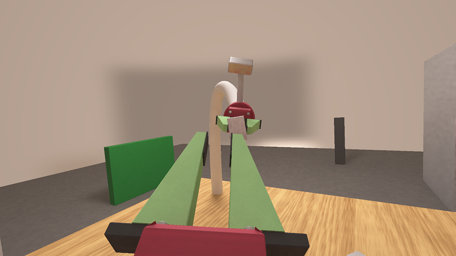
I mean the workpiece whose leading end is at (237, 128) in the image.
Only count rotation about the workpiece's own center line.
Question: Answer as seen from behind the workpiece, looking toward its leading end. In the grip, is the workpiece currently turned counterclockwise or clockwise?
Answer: Clockwise

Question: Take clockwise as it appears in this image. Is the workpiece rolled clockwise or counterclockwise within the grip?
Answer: Counterclockwise

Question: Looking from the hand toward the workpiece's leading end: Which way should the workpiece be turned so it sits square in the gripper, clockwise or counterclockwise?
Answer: Counterclockwise
